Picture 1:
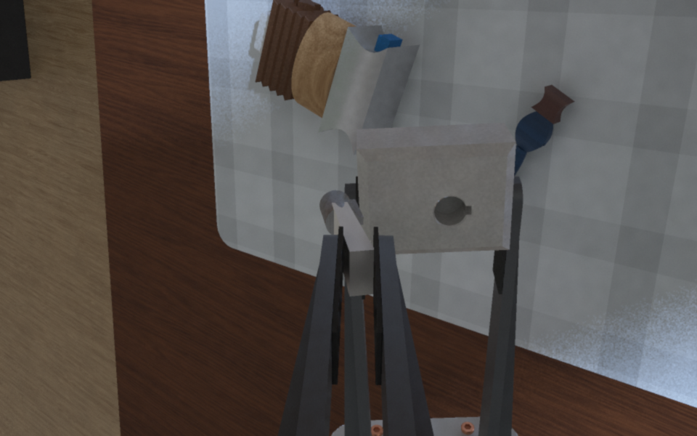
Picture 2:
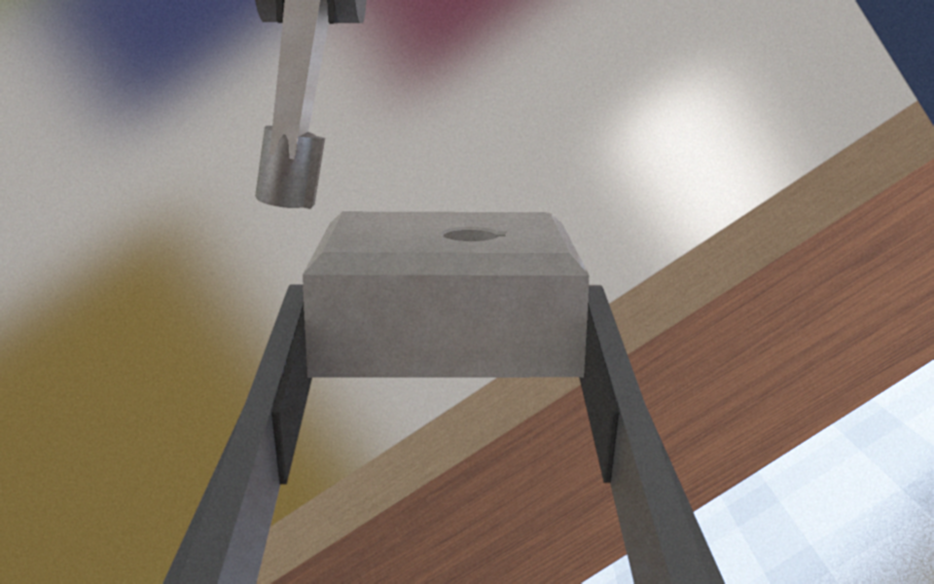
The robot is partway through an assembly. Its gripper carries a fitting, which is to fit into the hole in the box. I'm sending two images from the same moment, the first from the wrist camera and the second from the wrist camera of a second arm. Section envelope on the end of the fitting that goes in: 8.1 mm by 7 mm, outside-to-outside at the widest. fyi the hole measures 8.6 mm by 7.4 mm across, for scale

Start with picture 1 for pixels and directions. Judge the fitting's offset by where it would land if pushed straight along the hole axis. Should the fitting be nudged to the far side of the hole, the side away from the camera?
Yes
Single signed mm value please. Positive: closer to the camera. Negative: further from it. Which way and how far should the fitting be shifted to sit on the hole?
-6.4
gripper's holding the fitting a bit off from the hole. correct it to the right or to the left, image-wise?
to the right
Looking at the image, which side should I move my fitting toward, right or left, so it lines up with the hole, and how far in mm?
Right, 25.9 mm
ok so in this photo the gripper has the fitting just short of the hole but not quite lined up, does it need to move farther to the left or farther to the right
farther to the right
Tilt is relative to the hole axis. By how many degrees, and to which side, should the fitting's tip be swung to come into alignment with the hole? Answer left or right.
11.2 degrees, right
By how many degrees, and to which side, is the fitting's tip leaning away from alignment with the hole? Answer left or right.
11.2 degrees, left
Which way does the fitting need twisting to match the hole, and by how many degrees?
Counterclockwise, 3.4°
